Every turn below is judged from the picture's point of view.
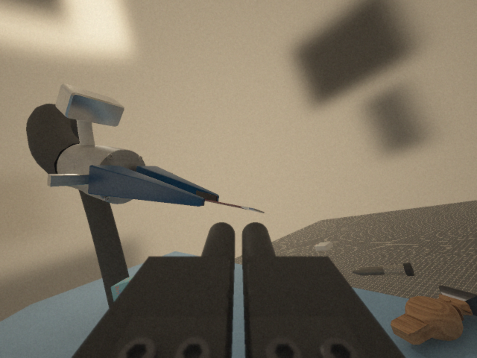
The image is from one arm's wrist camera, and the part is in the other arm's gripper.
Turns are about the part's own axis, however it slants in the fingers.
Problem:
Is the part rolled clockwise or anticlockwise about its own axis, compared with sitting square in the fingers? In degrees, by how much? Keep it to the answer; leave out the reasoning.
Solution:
17° clockwise
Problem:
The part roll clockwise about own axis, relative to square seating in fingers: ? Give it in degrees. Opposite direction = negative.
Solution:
+17
